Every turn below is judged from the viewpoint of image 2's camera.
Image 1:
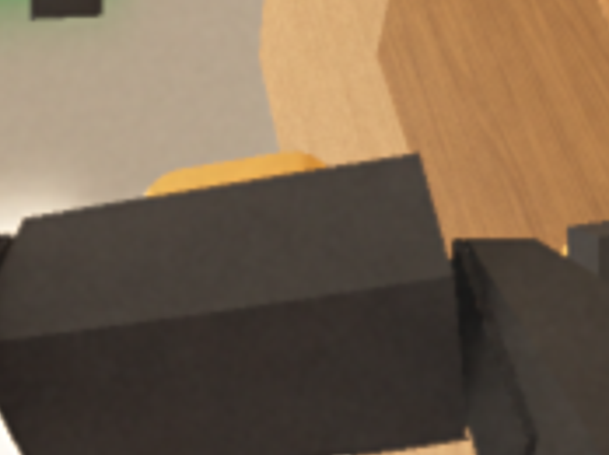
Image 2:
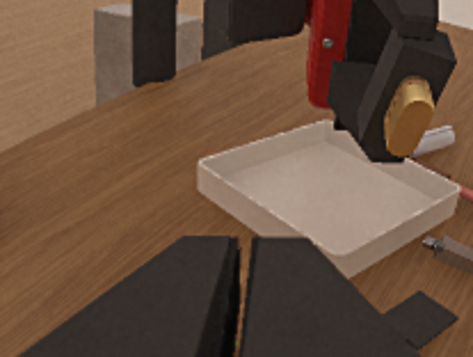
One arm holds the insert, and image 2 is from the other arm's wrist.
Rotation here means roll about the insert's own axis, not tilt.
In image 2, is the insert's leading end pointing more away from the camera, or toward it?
toward
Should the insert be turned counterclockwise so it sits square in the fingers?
yes
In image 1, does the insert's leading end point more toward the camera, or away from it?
away
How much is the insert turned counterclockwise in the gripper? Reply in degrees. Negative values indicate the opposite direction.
-11
